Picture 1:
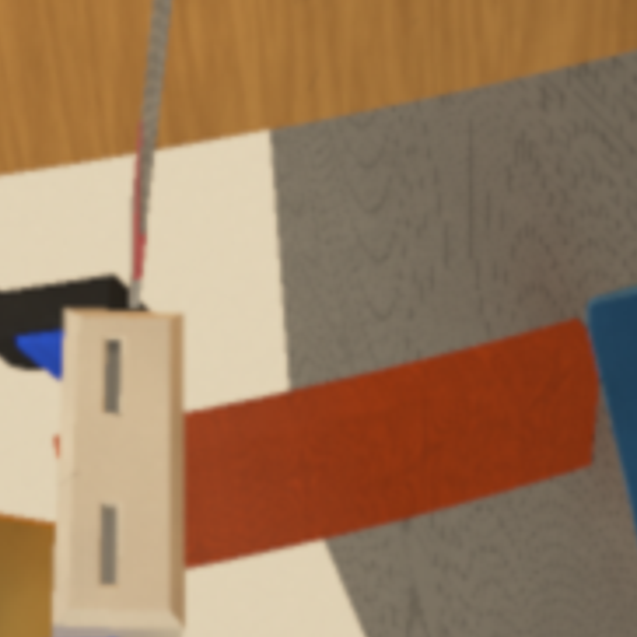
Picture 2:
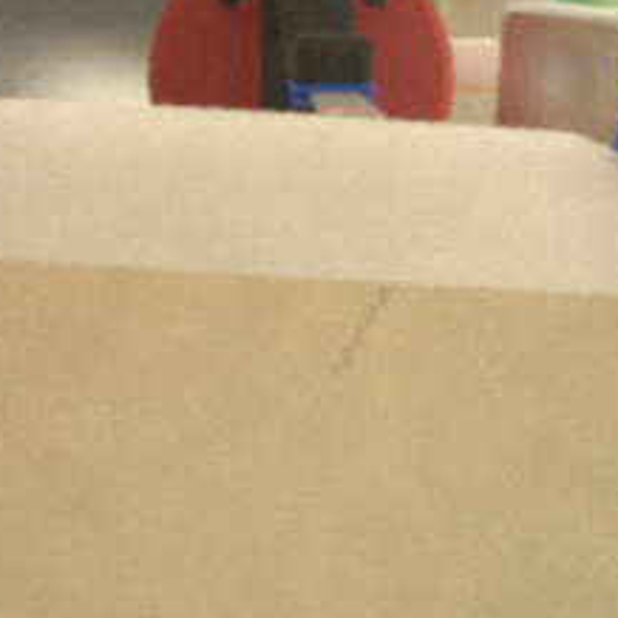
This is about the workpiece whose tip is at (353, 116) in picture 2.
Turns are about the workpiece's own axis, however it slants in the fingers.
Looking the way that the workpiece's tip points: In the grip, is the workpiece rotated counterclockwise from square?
yes
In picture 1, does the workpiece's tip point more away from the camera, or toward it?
away
